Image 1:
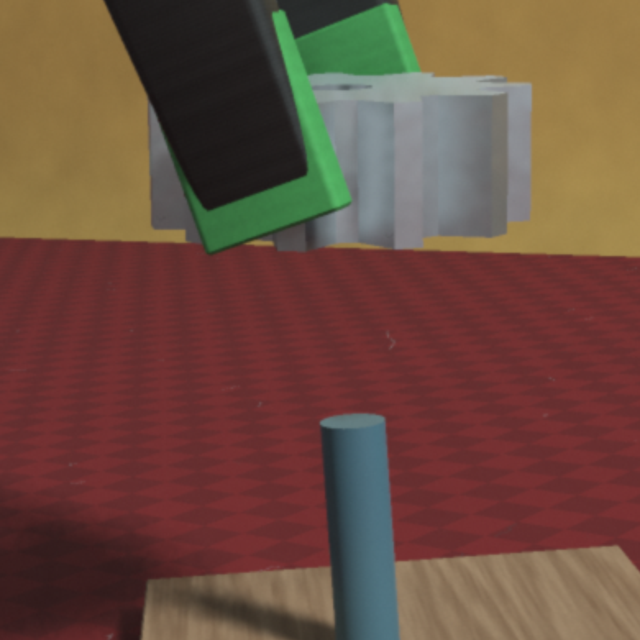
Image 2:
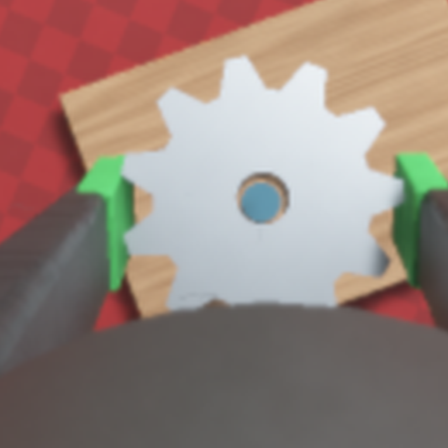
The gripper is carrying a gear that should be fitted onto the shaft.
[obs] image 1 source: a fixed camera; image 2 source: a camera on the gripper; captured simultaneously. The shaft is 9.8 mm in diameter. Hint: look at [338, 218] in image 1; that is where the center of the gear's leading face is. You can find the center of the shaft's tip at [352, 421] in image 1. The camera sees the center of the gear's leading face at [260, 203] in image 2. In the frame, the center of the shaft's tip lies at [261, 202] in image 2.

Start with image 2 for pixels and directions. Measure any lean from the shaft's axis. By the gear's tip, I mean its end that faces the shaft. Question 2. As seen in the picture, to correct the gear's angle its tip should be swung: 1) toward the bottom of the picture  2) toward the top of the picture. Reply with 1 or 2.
2
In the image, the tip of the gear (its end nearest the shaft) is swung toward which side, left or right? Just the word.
left
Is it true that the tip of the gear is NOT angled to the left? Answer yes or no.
no
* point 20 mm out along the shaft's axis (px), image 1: [343, 289]
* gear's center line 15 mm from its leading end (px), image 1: [337, 117]
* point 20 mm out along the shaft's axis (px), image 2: [260, 203]
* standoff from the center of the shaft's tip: 30.6 mm
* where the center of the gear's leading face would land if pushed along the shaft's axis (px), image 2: [261, 201]
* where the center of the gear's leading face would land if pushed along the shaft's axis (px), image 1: [353, 421]
